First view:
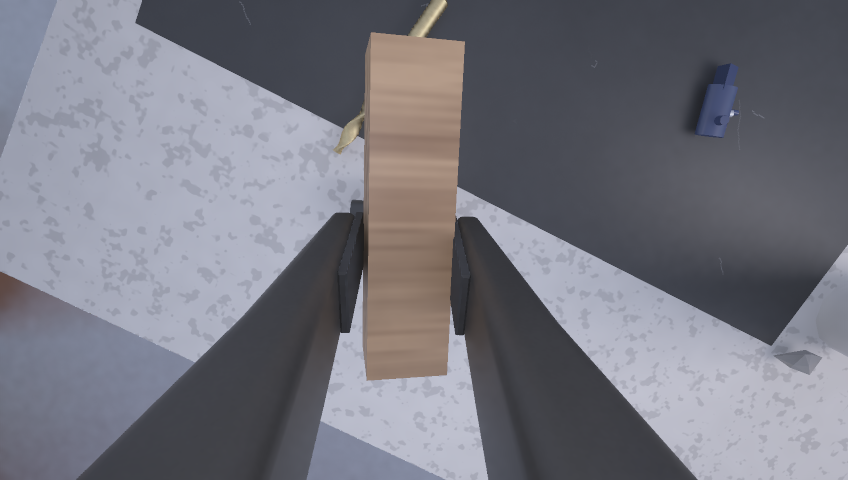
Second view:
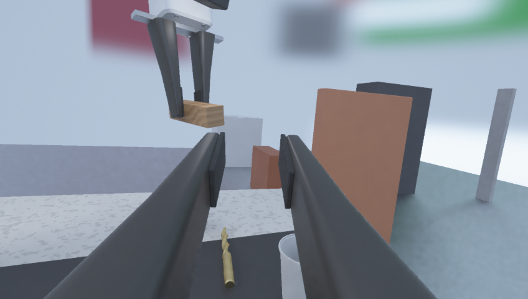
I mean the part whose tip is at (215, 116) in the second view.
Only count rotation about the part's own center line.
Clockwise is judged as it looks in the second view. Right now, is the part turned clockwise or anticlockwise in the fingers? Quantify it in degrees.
9 degrees anticlockwise

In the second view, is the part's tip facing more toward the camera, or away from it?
Toward

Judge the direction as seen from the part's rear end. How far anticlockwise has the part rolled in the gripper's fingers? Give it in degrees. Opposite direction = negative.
-9
